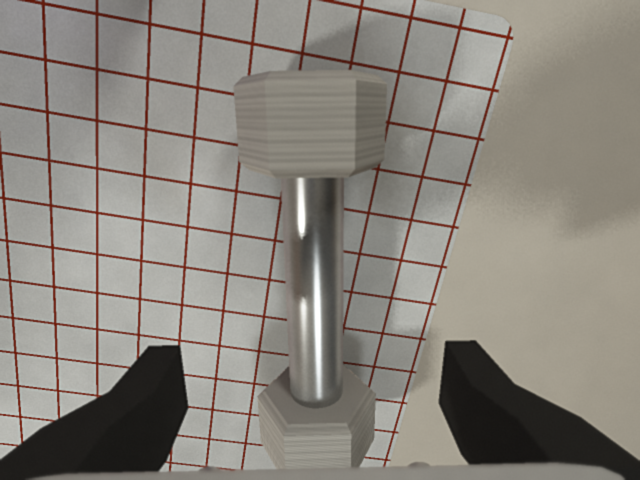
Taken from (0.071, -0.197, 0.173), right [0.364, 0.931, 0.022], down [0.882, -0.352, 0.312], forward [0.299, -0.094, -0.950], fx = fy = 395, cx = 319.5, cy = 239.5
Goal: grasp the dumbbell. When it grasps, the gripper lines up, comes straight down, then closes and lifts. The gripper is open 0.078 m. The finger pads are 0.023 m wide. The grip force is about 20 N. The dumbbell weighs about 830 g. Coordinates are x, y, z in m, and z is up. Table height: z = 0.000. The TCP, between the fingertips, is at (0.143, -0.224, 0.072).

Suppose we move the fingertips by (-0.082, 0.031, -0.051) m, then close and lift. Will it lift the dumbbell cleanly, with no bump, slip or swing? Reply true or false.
false

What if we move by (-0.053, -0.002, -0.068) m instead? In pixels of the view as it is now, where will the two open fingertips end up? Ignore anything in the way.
(171, 178) and (354, 176)

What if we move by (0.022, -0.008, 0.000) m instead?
(193, 438) and (435, 432)

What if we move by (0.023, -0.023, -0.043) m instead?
(192, 371) and (373, 367)

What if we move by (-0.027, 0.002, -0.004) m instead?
(150, 293) and (418, 289)

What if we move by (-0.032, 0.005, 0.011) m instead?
(128, 298) and (437, 293)
